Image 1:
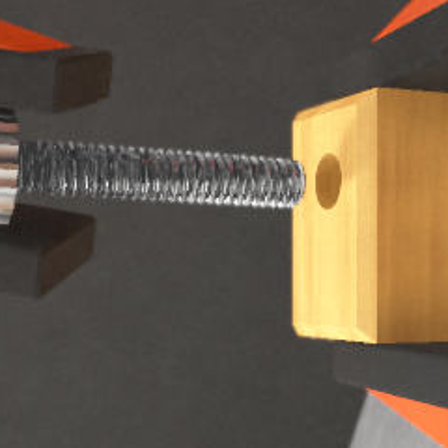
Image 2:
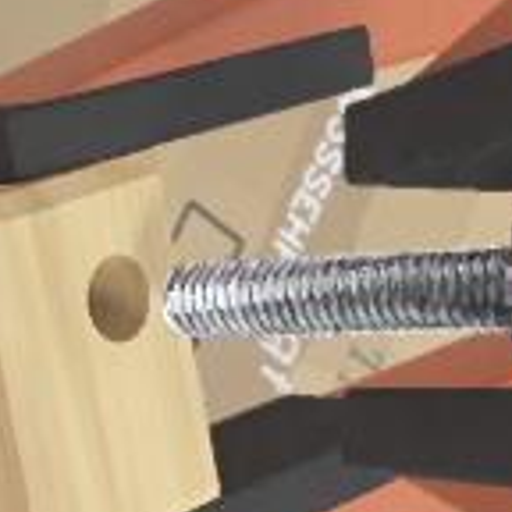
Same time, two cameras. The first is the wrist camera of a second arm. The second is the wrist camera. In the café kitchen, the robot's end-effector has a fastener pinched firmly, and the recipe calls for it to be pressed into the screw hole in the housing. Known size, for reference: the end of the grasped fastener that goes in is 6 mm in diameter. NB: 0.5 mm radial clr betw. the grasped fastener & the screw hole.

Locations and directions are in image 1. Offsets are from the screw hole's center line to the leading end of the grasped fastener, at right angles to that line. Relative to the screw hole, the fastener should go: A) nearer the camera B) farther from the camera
B

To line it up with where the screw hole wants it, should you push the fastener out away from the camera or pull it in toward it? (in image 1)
Push out
